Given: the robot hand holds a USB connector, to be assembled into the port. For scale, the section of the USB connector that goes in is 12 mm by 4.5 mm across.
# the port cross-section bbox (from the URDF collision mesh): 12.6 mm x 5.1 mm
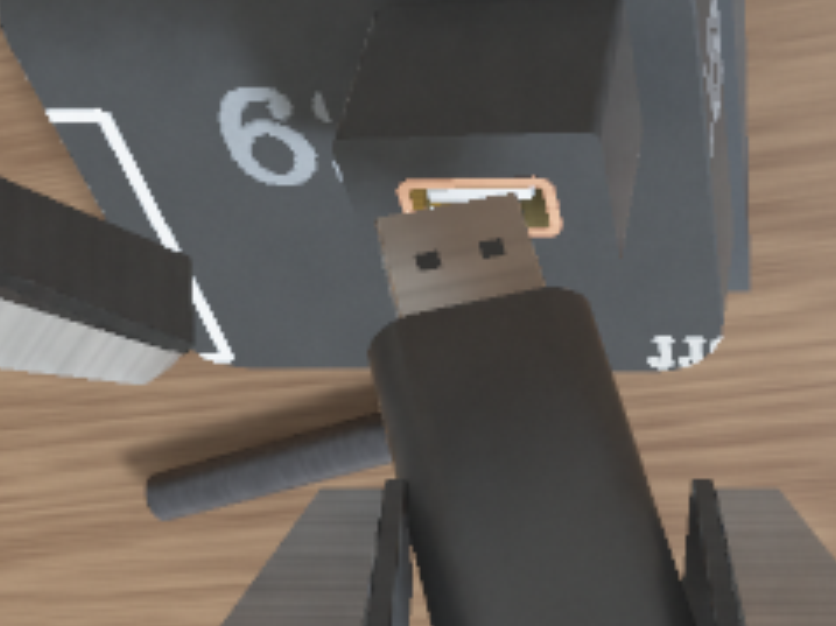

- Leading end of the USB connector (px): (447, 221)
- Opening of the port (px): (479, 208)
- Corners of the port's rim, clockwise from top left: (407, 188), (542, 185), (551, 227), (420, 229)
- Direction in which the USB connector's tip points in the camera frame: [-0.24, -0.86, 0.45]
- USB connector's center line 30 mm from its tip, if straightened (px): (371, 514)
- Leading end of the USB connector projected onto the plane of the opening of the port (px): (465, 147)
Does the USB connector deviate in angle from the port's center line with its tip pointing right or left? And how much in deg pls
Left, 23 deg
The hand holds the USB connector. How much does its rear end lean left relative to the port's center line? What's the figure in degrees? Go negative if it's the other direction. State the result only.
-23
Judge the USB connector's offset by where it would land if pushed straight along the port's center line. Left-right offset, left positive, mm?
2.5 mm
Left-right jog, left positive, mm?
-2.5 mm
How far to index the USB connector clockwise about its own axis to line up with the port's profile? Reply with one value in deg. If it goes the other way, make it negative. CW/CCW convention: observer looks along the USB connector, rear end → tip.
-9
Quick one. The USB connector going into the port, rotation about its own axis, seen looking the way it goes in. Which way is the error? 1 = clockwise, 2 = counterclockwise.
1
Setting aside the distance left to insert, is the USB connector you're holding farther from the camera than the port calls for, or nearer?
Nearer
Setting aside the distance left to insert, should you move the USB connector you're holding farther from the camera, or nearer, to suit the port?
Farther
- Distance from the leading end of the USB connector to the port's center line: 7.1 mm
